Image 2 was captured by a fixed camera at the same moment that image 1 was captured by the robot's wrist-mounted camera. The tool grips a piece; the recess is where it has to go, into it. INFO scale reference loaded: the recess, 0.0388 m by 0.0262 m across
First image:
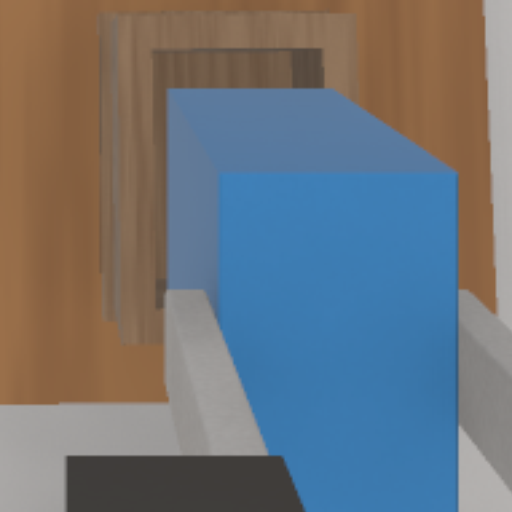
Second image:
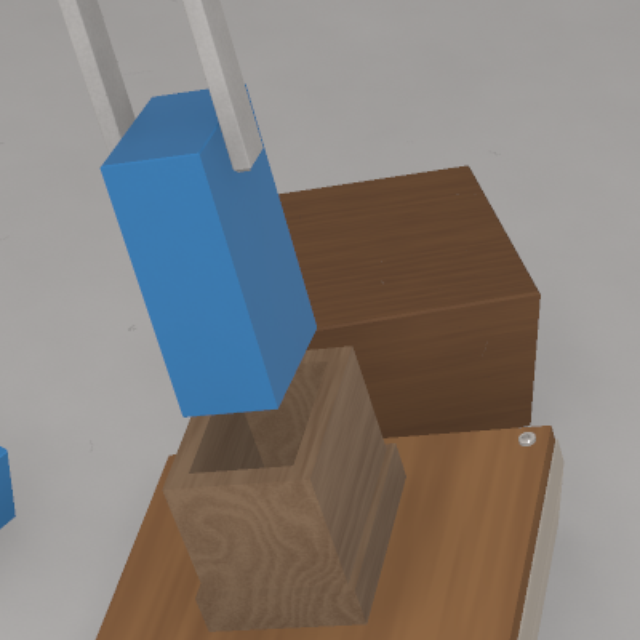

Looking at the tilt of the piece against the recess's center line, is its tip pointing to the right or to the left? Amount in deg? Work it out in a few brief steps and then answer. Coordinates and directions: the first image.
Tip at x=250, y=214
50 mm back along its center line: x=310, y=311
If it were straight, that would be at x=306, y=256
The difference has a component of 3.8 px to the right
At about 9.1 px/mm, that's 3.8 / 9.1 = 0.4 mm
Its tail end leans asin(0.4 / 50) = 0° that way
So: 0°

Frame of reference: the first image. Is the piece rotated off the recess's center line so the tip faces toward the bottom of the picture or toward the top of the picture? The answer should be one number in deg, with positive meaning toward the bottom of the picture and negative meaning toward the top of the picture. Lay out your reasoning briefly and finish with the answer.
Tip at x=250, y=214
50 mm back along its center line: x=310, y=311
If it were straight, that would be at x=306, y=256
The difference has a component of 55.3 px toward the bottom of the picture
At about 9.3 px/mm, that's 55.3 / 9.3 = 5.9 mm
Its tail end leans asin(5.9 / 50) = 7° that way, so its tip points toward the top of the picture
So: -7

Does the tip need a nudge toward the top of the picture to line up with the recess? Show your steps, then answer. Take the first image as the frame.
Tip at x=250, y=214, recess at x=240, y=177
Gap along the axis ≈ 9.7 mm
Pushed straight in, it lands at x=242, y=208
Its miss has a component of 31.1 px toward the bottom of the picture
Scale that way ≈ 6.72 px/mm
Offset = 31.1 / 6.72 = 4.6 mm
So: yes
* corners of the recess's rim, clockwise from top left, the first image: x=151, y=49, x=323, y=47, x=330, y=307, x=156, y=308
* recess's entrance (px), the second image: x=259, y=416
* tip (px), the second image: x=251, y=372
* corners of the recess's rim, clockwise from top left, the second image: x=228, y=370, x=327, y=361, x=293, y=465, x=188, y=473
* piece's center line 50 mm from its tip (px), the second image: x=193, y=186
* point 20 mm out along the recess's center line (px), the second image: x=235, y=350
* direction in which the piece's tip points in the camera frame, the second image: [0.26, 0.85, 0.46]
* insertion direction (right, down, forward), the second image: [0.28, 0.78, 0.56]
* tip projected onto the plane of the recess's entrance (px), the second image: x=263, y=404

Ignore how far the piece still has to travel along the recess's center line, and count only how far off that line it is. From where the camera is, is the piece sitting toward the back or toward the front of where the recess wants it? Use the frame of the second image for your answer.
back

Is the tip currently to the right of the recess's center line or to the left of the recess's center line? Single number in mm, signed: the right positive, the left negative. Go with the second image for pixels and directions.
1.9
